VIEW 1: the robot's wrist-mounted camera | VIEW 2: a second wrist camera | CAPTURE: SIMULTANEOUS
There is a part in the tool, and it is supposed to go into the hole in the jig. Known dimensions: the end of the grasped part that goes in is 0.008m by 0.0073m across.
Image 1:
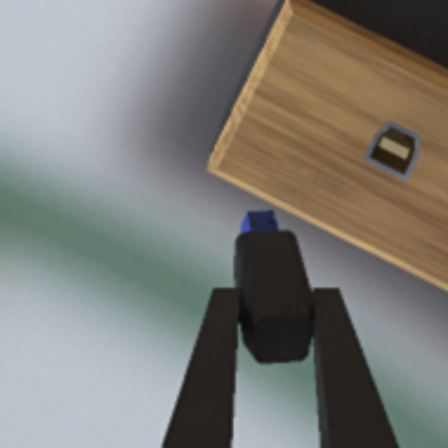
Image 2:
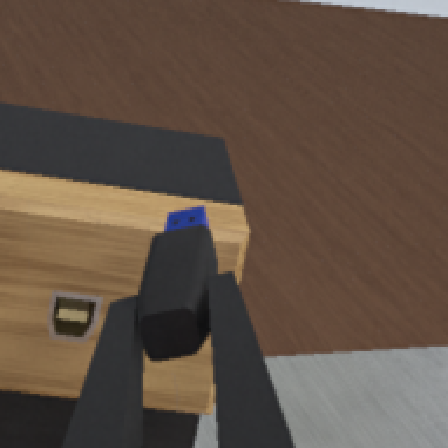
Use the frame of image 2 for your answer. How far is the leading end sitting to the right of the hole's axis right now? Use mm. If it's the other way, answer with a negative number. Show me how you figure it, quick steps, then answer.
Leading end at [189, 225], hole at [72, 317]
Gap along the axis ≈ 5.5 mm
Pushed straight in, it lands at [187, 213]
Its miss has a component of 119.7 px to the right
Scale that way ≈ 4.61 px/mm
Offset = 119.7 / 4.61 = 26.0 mm
Answer: 26.0
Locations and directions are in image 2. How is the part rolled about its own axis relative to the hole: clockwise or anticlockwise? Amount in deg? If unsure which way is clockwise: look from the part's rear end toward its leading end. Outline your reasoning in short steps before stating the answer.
Across its leading end, its midline runs from [171, 229] to [208, 221]
Matched to the hole, that would run from [171, 221] to [208, 229]
So it's rolled about 24° anticlockwise
Answer: Anticlockwise, 24°
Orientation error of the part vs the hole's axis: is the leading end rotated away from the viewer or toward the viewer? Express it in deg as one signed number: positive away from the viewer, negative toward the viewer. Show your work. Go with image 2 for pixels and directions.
If it were straight, the part would be seen about 27° from end-on
It's seen about 25° from end-on
Its rear end leans 27 - 25 = 2° toward the viewer, so its leading end points away from the viewer
Answer: 2
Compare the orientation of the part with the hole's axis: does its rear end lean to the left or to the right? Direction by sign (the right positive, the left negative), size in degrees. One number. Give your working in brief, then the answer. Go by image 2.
Leading end at [189, 225]
30 mm back along its center line: [176, 301]
If it were straight, that would be at [203, 305]
The difference has a component of 27.3 px to the left
At about 5.47 px/mm, that's 27.3 / 5.47 = 5.0 mm
Its rear end leans asin(5.0 / 30) = 10° that way, so its leading end points to the right
Answer: -10
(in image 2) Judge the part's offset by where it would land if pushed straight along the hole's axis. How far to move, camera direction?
20.0 mm away from the camera.
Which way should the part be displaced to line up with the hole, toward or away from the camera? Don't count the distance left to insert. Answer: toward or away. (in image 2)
away
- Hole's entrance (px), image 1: [394, 149]
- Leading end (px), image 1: [259, 227]
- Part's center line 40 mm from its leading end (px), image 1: [281, 337]
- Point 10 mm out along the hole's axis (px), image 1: [398, 164]
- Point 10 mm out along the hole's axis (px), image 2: [71, 345]
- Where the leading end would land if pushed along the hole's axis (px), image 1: [260, 217]
